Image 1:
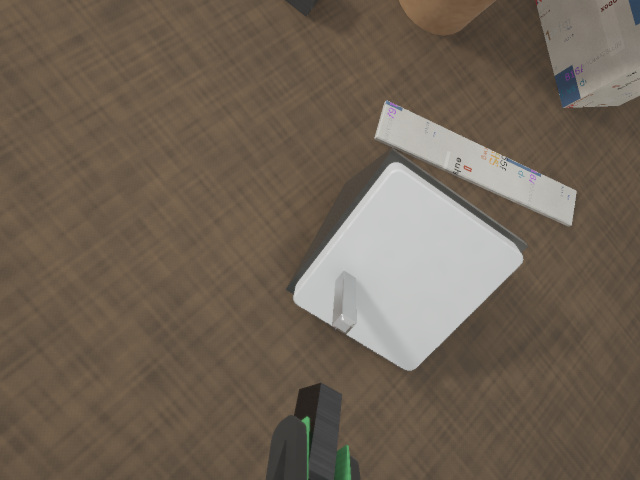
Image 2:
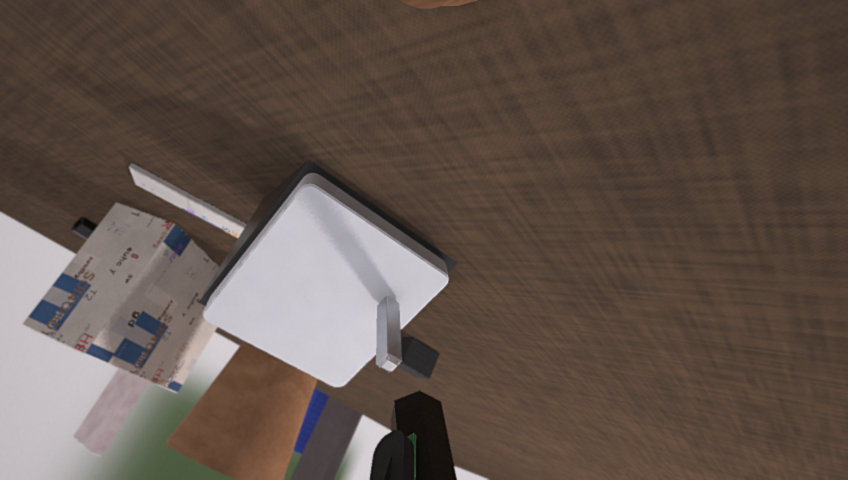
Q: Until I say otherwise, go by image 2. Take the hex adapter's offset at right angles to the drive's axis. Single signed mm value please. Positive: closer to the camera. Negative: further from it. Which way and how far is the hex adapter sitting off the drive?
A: 8

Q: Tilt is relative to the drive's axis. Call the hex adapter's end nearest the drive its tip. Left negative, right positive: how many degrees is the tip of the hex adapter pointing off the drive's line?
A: -3°

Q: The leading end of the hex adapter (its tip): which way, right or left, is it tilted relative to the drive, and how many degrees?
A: Left, 3°

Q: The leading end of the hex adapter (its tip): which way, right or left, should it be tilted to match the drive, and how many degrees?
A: Right, 3°

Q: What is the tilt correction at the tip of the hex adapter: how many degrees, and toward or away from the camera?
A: 3° toward the camera

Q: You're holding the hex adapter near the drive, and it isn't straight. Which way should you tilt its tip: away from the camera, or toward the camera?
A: toward

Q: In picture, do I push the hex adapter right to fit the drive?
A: No
